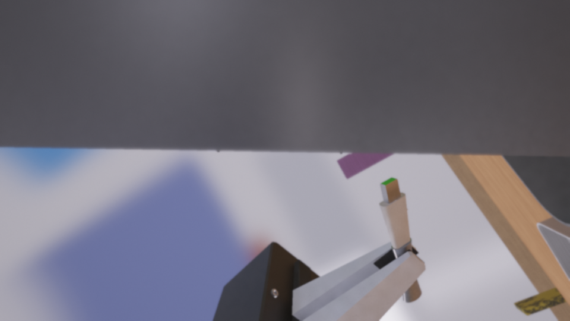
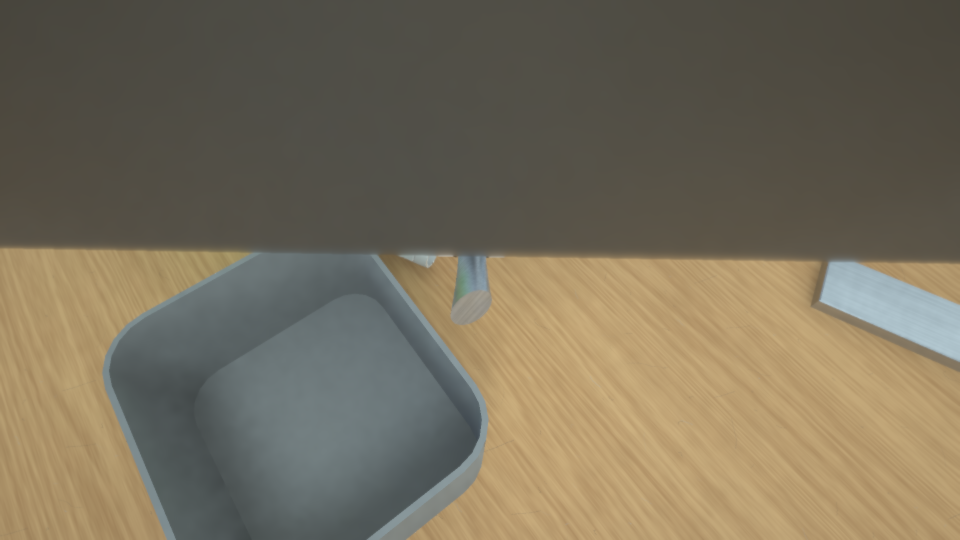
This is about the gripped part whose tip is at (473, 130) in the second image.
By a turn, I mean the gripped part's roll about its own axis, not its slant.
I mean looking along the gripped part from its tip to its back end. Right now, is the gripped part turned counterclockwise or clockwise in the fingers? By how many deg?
Counterclockwise, 29.6 degrees

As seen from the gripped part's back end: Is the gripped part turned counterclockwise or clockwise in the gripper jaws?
Clockwise
